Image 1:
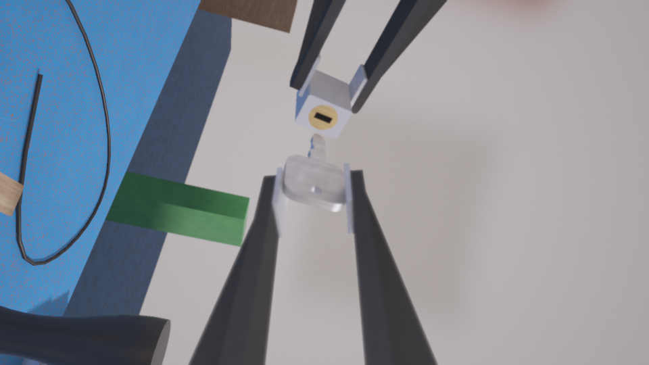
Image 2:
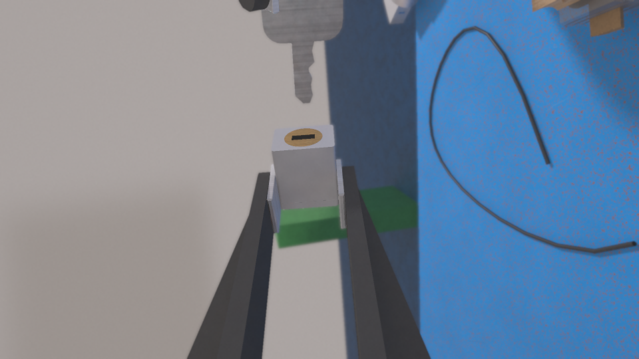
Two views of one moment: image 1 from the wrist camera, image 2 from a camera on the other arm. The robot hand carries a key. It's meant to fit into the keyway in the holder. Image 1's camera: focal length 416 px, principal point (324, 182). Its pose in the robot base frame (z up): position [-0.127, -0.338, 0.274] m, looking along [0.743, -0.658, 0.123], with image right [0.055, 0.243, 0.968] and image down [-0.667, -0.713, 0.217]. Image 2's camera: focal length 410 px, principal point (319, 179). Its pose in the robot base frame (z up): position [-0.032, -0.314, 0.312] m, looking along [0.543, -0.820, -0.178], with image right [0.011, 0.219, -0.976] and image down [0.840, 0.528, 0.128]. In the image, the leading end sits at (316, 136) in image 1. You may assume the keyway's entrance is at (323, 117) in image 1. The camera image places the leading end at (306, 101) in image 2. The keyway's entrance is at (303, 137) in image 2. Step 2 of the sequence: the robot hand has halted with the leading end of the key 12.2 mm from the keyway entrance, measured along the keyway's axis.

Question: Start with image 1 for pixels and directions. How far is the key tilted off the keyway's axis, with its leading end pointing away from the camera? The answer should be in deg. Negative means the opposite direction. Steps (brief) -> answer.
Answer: If it were straight, the key would be seen about 37° from end-on
It's seen about 31° from end-on
Its tail end leans 37 - 31 = 6° nearer to the camera, so its leading end points further from the camera
=> 6
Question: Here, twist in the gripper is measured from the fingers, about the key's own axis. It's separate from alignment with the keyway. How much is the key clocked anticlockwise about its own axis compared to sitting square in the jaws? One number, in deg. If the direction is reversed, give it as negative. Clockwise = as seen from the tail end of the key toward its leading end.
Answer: -24
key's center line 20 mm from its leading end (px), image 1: (315, 162)
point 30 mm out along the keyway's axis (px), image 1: (324, 160)
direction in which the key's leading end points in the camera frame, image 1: [0.00, -0.60, 0.80]
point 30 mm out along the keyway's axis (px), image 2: (293, 52)
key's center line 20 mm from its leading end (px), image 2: (303, 43)
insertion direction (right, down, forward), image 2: [0.08, 0.83, 0.55]
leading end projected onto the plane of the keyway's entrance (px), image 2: (309, 133)
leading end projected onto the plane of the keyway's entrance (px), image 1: (316, 120)
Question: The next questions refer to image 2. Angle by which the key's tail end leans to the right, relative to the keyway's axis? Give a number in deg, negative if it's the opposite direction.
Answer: 3
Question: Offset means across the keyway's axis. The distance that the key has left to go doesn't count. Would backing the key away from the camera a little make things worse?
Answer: Yes
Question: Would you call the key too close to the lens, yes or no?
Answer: No
